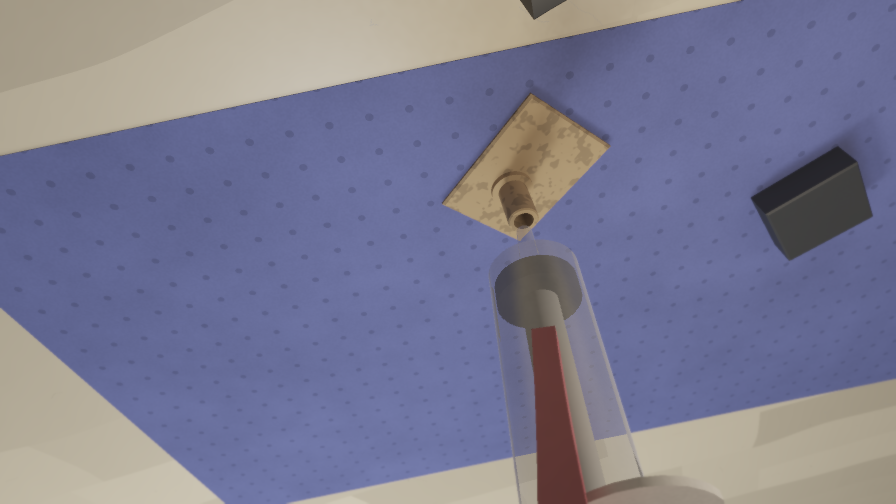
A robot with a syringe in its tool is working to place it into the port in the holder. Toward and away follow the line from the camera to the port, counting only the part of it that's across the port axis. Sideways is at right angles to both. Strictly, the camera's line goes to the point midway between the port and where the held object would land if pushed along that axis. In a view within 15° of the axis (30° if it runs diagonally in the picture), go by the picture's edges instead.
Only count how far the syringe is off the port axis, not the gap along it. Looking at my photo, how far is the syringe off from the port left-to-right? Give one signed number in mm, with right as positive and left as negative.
-1.0 mm
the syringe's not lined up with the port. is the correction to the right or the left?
to the right
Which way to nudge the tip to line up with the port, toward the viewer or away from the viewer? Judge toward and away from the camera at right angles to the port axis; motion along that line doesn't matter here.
away
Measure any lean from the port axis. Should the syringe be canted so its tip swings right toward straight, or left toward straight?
Left
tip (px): (523, 231)
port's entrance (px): (523, 221)
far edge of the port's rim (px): (526, 228)
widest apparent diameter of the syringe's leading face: 16 px
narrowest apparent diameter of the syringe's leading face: 11 px
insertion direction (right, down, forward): [-0.14, -0.67, 0.73]
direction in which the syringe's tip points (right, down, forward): [-0.04, -0.69, 0.72]
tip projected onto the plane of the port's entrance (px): (519, 219)
